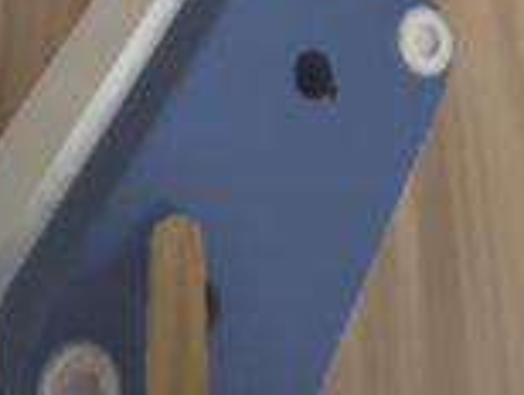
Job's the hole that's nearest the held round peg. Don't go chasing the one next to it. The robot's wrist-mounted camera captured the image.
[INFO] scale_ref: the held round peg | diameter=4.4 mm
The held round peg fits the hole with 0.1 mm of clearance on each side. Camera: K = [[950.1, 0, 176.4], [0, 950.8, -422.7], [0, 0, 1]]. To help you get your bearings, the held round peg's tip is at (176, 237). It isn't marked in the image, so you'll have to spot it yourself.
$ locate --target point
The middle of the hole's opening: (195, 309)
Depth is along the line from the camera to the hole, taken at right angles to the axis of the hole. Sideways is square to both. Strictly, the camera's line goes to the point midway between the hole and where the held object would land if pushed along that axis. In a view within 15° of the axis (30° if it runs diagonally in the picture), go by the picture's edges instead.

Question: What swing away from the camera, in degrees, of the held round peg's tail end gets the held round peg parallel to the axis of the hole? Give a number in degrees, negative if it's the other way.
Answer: 9

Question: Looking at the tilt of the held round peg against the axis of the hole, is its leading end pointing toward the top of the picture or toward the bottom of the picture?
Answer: Up

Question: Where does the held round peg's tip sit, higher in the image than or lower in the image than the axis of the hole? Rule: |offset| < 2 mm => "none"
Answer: Higher

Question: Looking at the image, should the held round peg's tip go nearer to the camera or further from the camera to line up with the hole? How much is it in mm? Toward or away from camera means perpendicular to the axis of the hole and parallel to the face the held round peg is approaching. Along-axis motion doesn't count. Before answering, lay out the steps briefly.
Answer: Leading end at (176, 237), hole at (195, 309)
Gap along the axis ≈ 2.2 mm
Pushed straight in, it lands at (167, 233)
Its miss has a component of 52.3 px nearer to the camera
Scale that way ≈ 10.73 px/mm
Offset = 52.3 / 10.73 = 4.9 mm
=> Further, 4.9 mm

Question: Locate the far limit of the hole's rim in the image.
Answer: (217, 321)

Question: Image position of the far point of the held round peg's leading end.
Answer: (194, 249)

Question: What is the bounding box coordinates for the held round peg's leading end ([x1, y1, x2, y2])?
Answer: [156, 217, 197, 258]

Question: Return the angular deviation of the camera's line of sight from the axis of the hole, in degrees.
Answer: 26 deg

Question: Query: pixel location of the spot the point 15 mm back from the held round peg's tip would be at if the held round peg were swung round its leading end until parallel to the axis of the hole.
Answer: (255, 275)

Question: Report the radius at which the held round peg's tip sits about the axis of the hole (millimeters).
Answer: 6.3 mm

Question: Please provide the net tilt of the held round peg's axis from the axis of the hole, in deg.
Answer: 34 deg
